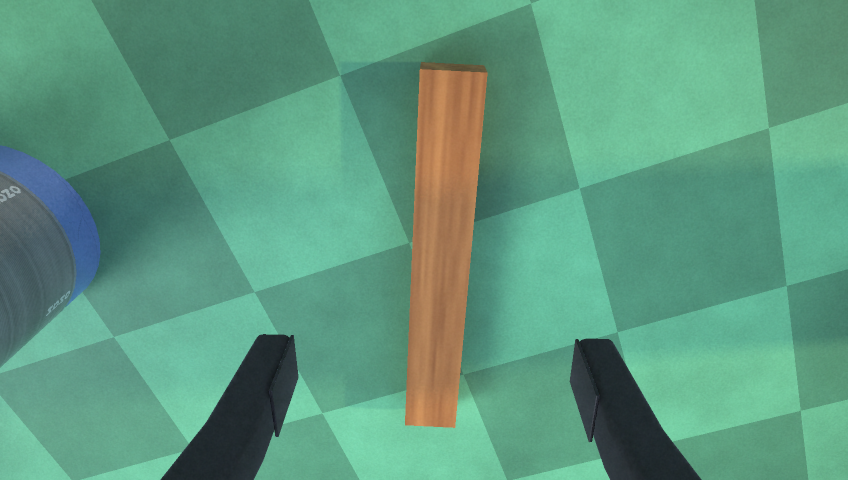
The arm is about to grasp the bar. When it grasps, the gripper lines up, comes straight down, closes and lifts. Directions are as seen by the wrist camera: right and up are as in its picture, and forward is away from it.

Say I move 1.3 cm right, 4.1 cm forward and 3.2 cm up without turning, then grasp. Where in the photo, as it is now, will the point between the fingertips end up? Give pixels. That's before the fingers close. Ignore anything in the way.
(473, 226)

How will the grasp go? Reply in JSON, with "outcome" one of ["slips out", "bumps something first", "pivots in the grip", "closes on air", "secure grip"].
{"outcome": "closes on air"}

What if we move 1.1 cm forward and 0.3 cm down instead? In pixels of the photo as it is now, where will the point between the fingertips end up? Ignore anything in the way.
(432, 360)
